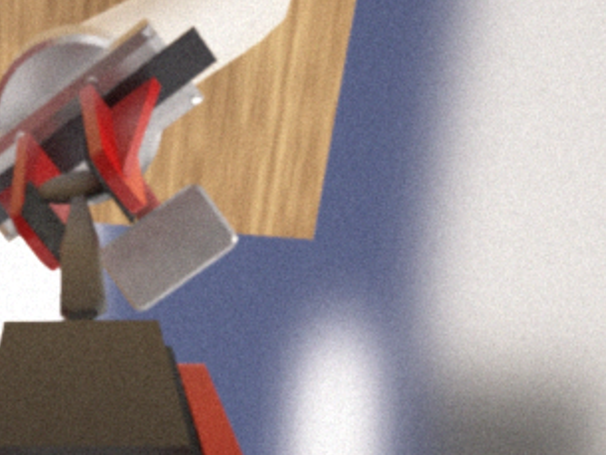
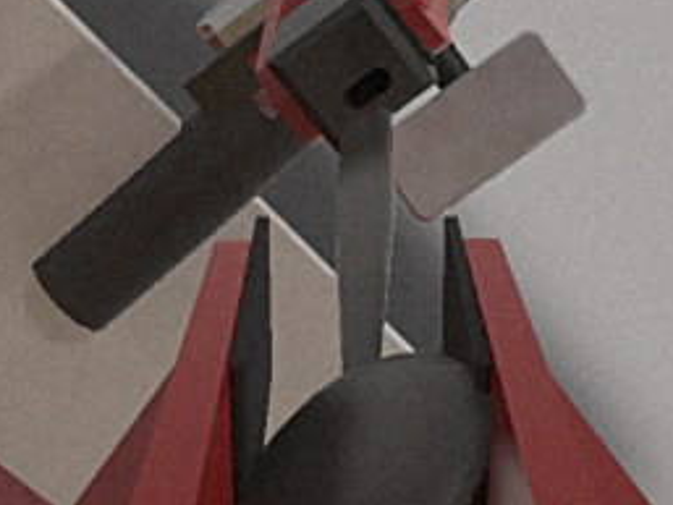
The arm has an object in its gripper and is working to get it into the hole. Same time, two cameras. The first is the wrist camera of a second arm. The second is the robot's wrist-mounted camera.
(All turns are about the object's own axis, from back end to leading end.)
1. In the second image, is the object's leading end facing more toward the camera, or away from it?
Away
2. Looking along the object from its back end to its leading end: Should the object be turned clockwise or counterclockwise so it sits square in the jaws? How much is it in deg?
Clockwise, 28°
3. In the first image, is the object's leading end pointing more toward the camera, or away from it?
Toward
